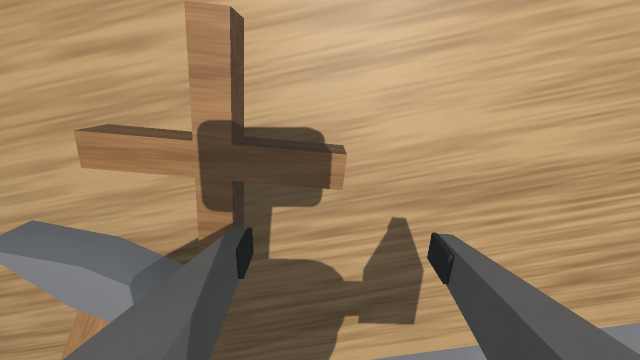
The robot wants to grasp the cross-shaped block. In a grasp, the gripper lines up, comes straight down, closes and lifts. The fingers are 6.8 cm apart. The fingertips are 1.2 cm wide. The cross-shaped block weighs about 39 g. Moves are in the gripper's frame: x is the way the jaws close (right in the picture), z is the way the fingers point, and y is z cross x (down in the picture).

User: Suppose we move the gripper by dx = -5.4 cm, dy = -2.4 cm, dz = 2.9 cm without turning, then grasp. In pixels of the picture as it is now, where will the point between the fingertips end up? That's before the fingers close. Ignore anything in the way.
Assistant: (222, 158)

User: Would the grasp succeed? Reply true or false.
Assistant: false
